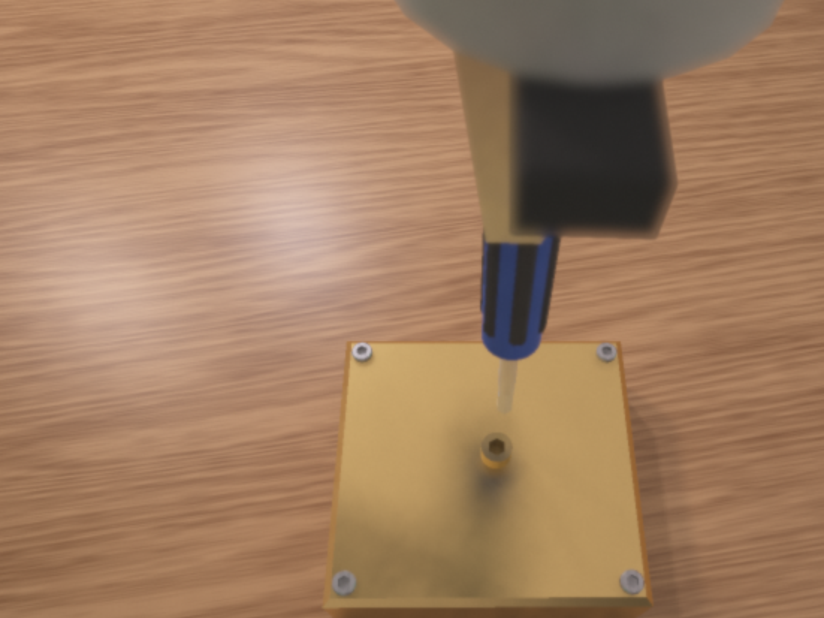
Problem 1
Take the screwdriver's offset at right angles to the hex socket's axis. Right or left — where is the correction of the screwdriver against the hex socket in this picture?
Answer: Left
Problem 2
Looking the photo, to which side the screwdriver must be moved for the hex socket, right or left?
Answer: Left
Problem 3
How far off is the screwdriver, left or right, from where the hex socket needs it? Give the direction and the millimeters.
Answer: 0.7 mm right
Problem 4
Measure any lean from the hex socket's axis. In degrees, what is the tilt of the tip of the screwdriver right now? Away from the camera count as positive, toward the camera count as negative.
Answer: -6°
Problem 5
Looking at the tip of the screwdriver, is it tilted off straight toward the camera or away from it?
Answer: Toward
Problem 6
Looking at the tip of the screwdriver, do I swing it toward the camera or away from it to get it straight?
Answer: Away
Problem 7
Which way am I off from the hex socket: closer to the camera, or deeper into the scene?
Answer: Deeper into the scene.
